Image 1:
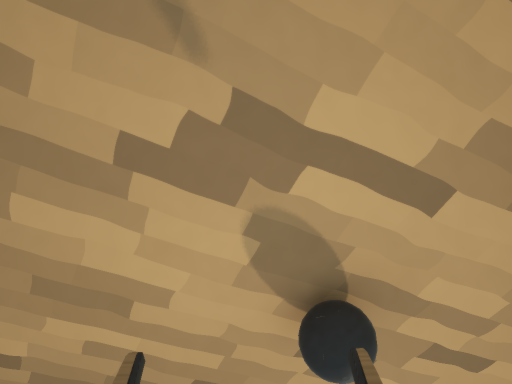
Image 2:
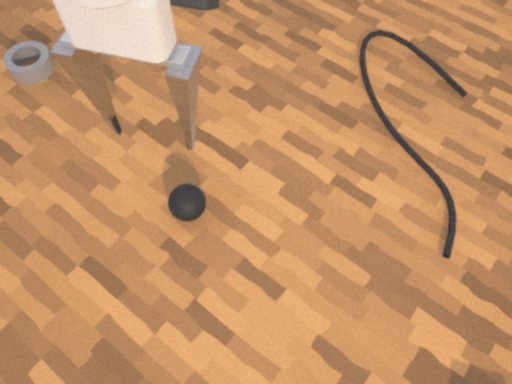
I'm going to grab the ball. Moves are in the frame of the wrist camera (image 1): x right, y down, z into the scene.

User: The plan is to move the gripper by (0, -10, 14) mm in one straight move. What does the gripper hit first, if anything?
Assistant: Nothing

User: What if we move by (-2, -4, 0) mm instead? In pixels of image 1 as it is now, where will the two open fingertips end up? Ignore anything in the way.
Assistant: (137, 342) and (341, 338)

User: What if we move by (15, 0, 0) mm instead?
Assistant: (191, 355) and (395, 352)

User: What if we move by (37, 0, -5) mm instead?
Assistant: (259, 363) and (471, 359)

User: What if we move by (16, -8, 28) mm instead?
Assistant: (207, 301) and (370, 299)
